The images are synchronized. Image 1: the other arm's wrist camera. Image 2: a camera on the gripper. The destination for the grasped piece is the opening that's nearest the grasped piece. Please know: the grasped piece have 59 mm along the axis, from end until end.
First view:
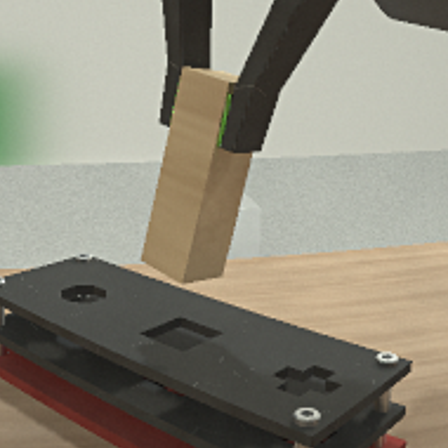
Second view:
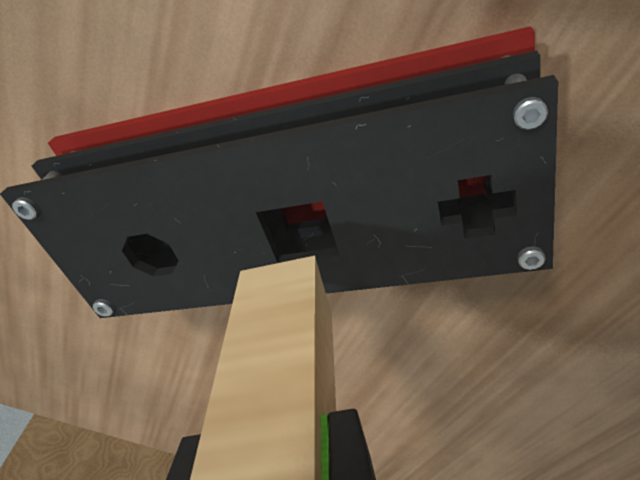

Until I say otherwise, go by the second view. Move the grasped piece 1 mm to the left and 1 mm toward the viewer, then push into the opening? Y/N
No. Tilt the grasped piece's rear end 5° to the left and 11° away from the viewer, pivoting on its tip. Then make that move, and push it straight in.
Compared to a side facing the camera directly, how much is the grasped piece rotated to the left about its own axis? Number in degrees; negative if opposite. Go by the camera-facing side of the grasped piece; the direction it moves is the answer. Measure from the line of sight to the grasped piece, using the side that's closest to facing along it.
19
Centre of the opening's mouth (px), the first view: (181, 333)
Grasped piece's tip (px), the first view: (181, 268)
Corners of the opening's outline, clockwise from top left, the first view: (138, 333), (180, 316), (224, 332), (183, 351)
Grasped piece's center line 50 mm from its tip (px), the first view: (219, 106)
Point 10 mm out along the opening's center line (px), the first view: (181, 303)
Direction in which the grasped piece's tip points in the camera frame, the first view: [-0.20, 0.97, 0.16]
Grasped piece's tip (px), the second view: (287, 293)
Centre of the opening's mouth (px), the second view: (298, 234)
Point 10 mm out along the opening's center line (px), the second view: (292, 258)
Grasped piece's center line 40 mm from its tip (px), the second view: (275, 438)
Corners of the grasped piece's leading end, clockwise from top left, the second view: (240, 271), (314, 255), (331, 315), (262, 328)
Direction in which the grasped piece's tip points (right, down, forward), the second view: [-0.01, -0.50, 0.86]
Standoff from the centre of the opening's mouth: 22 mm
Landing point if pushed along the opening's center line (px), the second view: (300, 236)
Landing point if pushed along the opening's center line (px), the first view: (180, 334)
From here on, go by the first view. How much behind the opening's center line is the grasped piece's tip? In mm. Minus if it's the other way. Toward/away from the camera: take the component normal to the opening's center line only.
-1
